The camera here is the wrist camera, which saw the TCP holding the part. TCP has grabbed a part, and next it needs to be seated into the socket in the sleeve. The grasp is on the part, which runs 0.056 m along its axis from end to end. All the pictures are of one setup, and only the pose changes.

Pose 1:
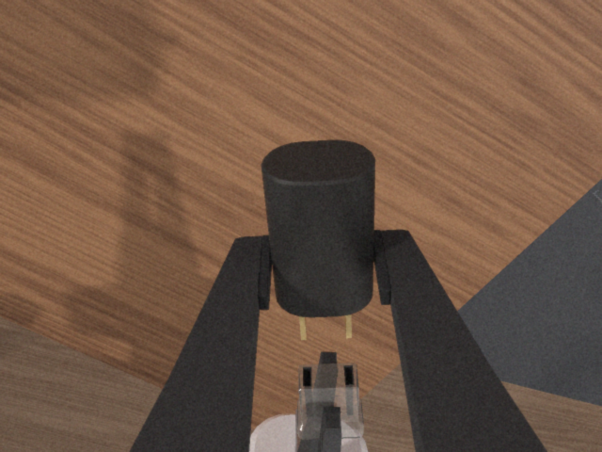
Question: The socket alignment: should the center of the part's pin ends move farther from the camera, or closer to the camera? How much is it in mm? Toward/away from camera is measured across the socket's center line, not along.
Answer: 0 mm
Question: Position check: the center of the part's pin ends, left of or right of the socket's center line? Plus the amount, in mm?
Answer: 0 mm
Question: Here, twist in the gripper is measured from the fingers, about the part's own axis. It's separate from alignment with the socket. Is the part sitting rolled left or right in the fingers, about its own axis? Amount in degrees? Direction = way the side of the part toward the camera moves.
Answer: 0°
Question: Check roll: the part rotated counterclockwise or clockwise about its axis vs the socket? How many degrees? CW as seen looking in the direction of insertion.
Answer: 0°
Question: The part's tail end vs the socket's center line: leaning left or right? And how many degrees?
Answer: 0°
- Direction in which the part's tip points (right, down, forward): [0.06, 0.81, 0.58]

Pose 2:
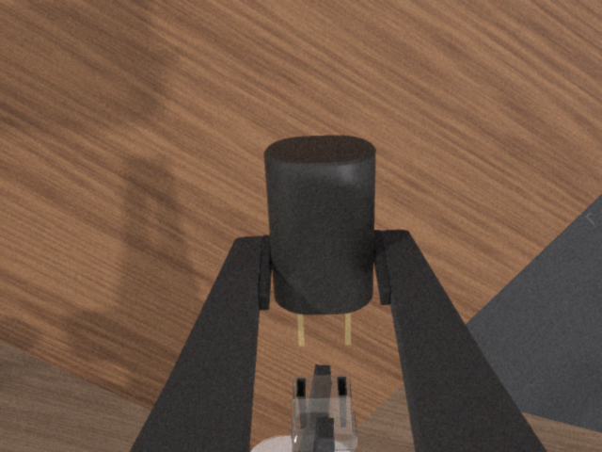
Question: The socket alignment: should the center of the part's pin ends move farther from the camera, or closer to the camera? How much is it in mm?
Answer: Farther, 5 mm
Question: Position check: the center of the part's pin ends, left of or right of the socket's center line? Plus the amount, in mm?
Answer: Right, 2 mm
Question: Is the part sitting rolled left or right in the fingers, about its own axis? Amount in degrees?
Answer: 0°
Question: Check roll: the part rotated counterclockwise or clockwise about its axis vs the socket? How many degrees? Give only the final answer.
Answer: 0°
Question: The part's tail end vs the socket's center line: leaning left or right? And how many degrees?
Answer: Right, 1°
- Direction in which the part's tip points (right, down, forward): [0.04, 0.89, 0.46]

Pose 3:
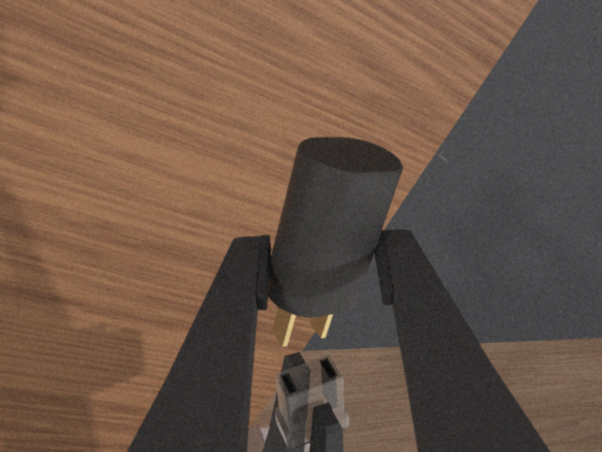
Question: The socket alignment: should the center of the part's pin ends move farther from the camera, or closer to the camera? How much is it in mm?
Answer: Closer, 1 mm
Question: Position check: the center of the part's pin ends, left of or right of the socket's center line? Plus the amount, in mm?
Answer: Left, 2 mm
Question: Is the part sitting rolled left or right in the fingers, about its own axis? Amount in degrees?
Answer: Right, 31°
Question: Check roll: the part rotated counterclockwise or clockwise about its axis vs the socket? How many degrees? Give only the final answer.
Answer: Counterclockwise, 7°
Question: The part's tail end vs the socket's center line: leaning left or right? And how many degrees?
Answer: Right, 17°
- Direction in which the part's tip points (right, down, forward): [-0.23, 0.85, 0.48]

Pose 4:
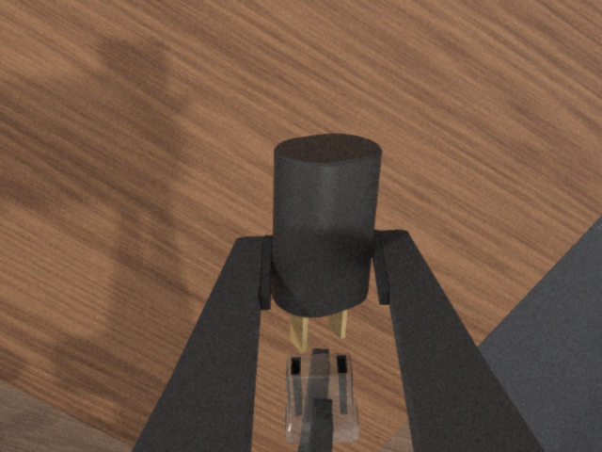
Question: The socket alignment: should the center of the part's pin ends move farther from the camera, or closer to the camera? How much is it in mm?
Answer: Closer, 4 mm
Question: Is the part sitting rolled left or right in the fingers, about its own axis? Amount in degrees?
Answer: Right, 32°
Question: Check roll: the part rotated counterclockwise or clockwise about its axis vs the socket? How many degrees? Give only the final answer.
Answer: Counterclockwise, 32°
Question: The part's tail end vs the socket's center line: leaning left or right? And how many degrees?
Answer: Right, 5°
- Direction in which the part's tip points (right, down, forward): [-0.03, 0.90, 0.44]

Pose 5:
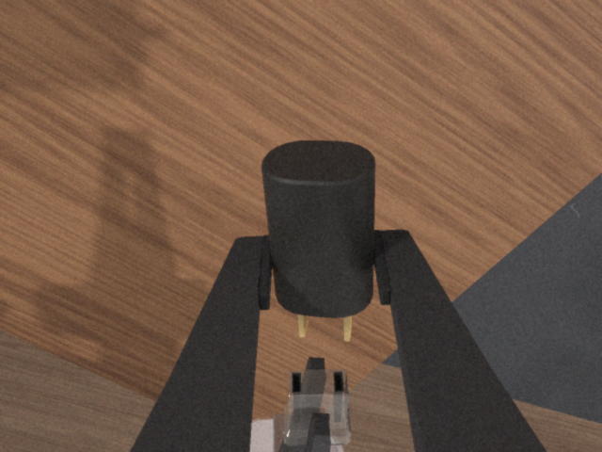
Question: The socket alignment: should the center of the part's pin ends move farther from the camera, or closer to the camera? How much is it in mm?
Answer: Closer, 2 mm
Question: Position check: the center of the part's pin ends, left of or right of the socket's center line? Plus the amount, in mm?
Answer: Right, 2 mm
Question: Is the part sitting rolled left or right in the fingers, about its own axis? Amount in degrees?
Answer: Left, 10°
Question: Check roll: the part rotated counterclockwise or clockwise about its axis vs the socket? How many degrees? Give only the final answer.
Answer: Clockwise, 12°
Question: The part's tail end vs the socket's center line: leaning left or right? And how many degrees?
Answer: Left, 3°
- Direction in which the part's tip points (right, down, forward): [0.06, 0.81, 0.58]
